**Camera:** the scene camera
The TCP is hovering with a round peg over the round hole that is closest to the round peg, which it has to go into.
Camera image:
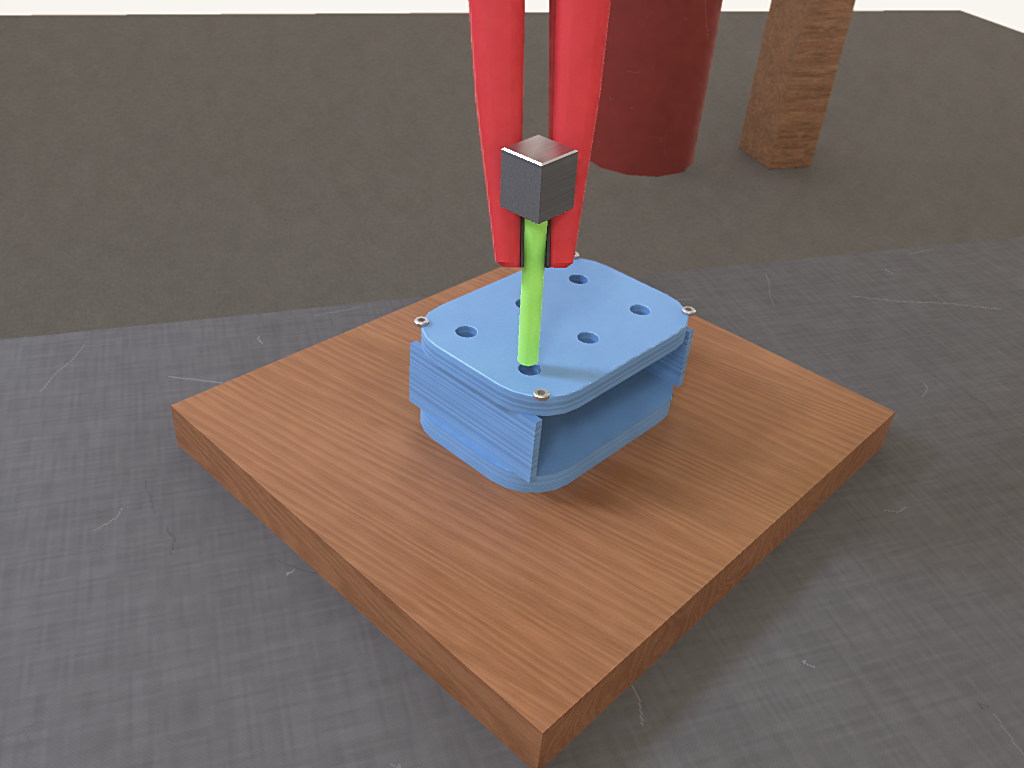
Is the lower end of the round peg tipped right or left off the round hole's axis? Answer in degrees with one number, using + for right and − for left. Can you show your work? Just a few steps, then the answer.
Lower end at (527, 361)
50 mm back along its center line: (535, 222)
If it were straight, that would be at (541, 219)
The difference has a component of 5.4 px left
At about 3.42 px/mm, that's 5.4 / 3.42 = 1.6 mm
Its upper end leans asin(1.6 / 50) = 2° that way, so its lower end points right
So: 2

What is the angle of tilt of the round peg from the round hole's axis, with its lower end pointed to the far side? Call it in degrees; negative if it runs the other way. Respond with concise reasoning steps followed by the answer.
Lower end at (527, 361)
50 mm back along its center line: (535, 222)
If it were straight, that would be at (541, 219)
The difference has a component of 2.9 px to the near side
At about 1.45 px/mm, that's 2.9 / 1.45 = 2.0 mm
Its upper end leans asin(2.0 / 50) = 2° that way, so its lower end points to the far side
So: 2

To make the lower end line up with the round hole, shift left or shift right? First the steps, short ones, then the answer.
Lower end at (527, 361), round hole at (529, 368)
Gap along the axis ≈ 2.9 mm
Pushed straight in, it lands at (527, 368)
Its miss has a component of 2.5 px left
Scale that way ≈ 3.06 px/mm
Offset = 2.5 / 3.06 = 0.8 mm
So: Right

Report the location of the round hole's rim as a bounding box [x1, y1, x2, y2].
[518, 362, 540, 375]

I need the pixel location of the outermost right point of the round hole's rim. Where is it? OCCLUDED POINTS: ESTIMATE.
(540, 369)

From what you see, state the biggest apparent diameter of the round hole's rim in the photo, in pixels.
23 px

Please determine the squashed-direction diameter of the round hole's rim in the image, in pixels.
13 px

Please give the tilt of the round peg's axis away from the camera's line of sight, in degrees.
54°
